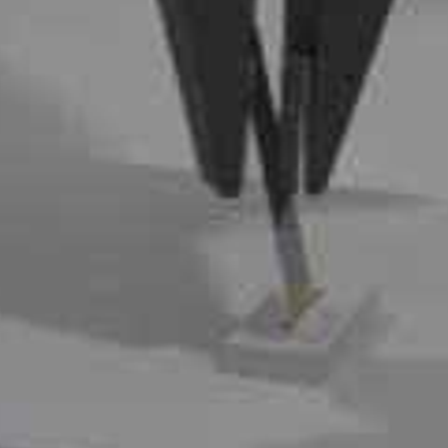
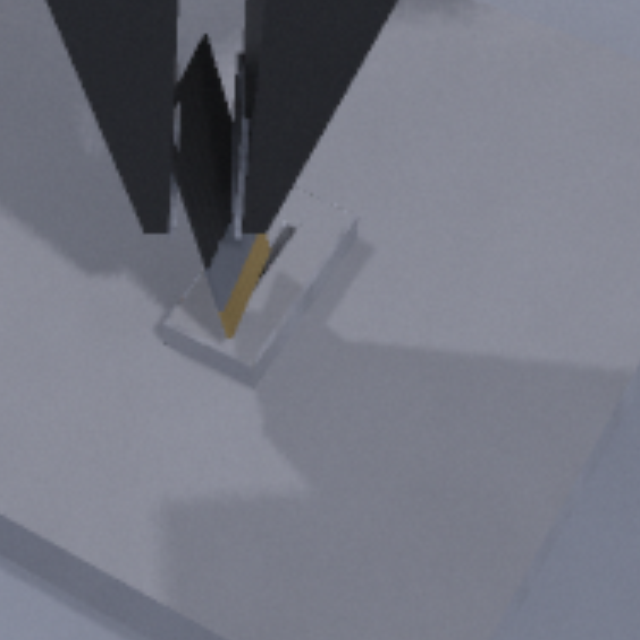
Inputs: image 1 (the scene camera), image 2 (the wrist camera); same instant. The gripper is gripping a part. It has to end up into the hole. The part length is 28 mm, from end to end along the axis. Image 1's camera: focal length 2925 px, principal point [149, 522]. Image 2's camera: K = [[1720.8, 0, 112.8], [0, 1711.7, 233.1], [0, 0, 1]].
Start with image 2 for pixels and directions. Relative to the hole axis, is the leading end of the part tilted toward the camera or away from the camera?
Toward

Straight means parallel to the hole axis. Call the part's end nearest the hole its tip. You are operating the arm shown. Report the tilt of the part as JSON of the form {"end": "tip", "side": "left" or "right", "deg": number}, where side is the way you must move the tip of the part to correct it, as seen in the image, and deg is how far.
{"end": "tip", "side": "left", "deg": 10}

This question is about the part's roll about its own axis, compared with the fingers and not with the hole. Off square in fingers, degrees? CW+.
+23°

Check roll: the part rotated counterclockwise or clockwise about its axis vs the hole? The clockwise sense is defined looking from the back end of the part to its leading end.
Counterclockwise

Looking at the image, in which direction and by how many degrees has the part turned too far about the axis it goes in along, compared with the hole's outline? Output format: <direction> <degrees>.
counterclockwise 11

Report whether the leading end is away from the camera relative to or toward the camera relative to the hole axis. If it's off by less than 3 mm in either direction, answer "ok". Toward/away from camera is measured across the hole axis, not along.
Toward

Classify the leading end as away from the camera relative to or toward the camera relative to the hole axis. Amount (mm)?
5.0 mm toward
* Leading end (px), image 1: [302, 304]
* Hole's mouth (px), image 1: [303, 307]
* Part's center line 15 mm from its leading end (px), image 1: [273, 165]
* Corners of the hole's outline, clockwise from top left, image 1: [316, 286], [326, 287], [290, 328], [280, 327]
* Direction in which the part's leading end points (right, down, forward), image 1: [0.21, 0.90, 0.38]
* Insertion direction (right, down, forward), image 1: [0.02, 0.89, 0.45]
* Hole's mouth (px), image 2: [262, 266]
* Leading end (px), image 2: [249, 293]
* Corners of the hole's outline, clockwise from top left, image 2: [287, 222], [296, 226], [236, 311], [226, 307]
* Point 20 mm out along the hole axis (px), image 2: [259, 134]
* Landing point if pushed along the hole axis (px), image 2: [249, 308]
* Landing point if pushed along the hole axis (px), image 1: [302, 326]

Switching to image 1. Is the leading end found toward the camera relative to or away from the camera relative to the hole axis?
Toward

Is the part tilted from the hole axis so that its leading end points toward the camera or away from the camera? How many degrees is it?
3 degrees toward

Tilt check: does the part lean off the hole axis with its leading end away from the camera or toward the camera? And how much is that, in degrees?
3 degrees toward
